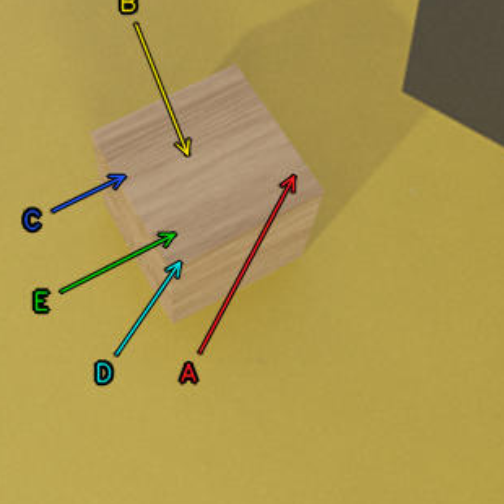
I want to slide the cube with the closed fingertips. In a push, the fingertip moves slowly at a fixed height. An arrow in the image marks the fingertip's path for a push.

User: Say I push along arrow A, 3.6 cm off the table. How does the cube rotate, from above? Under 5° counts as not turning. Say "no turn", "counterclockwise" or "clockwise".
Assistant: counterclockwise
